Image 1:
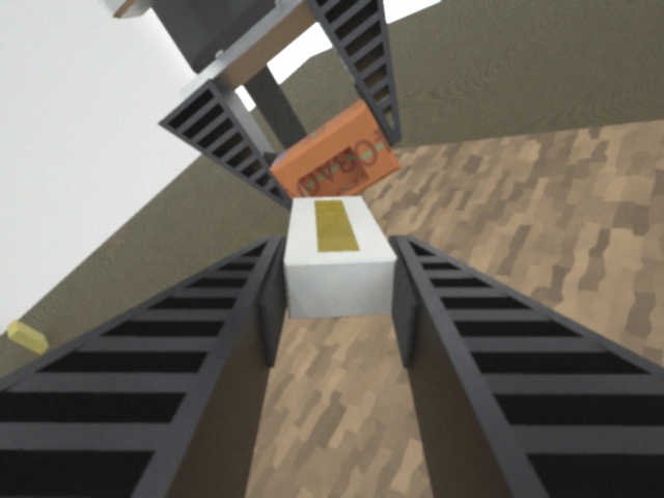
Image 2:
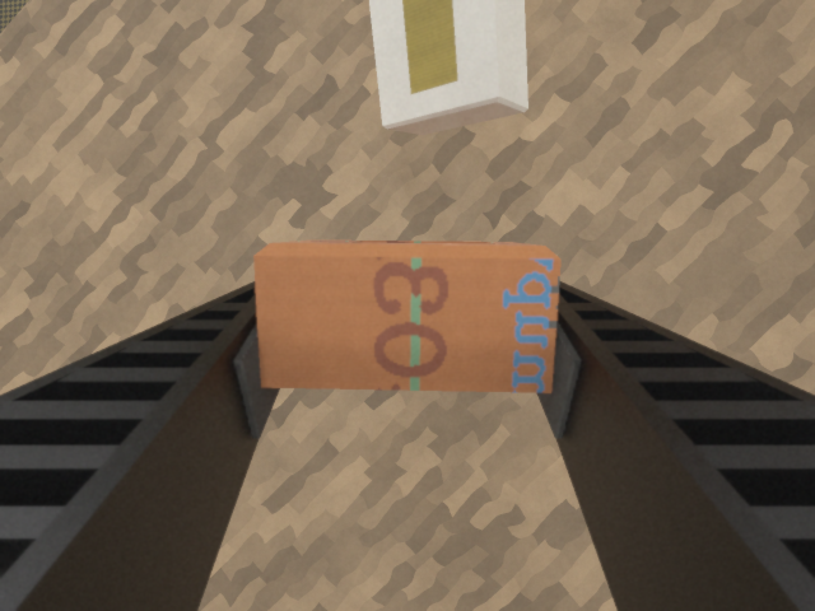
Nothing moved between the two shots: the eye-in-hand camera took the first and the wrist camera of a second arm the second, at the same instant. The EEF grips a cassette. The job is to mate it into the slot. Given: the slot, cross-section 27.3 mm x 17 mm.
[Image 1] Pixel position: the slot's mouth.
(333, 179)
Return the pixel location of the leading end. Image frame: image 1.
(327, 216)
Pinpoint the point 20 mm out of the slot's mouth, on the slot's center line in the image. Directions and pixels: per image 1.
(334, 194)
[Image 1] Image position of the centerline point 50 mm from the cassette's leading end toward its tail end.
(338, 273)
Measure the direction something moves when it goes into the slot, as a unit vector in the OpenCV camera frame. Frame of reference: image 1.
[0.00, -0.47, 0.88]
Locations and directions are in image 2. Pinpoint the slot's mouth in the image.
(423, 242)
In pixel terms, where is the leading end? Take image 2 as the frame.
(454, 120)
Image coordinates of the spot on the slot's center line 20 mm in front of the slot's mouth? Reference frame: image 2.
(424, 139)
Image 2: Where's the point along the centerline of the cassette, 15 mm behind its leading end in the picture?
(448, 40)
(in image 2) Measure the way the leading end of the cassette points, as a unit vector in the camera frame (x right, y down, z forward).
[0.10, 0.97, 0.21]
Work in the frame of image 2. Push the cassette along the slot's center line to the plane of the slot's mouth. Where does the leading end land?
(451, 241)
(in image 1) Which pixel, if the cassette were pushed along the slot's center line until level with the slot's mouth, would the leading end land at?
(328, 195)
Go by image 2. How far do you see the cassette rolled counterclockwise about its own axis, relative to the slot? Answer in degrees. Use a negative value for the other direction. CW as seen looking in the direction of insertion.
-32.6
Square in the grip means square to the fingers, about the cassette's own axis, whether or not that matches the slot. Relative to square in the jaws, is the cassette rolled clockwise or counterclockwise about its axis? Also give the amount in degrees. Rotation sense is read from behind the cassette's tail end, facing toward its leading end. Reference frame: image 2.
Counterclockwise, 0.2°
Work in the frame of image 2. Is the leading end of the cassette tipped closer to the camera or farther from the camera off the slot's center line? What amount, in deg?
Farther, 3.0°
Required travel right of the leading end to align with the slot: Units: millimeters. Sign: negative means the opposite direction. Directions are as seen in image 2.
-6
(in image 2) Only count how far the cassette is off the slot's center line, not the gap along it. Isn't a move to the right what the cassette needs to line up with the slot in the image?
No
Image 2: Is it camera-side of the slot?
No.
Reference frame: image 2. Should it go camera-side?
Yes.
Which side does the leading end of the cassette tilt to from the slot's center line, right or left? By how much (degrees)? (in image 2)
Right, 6.1°
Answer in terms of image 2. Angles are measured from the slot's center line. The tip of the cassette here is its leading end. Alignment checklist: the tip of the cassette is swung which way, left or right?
right
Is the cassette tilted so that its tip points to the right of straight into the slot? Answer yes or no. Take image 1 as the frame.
no
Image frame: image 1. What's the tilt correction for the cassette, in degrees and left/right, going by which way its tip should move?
3.7° right
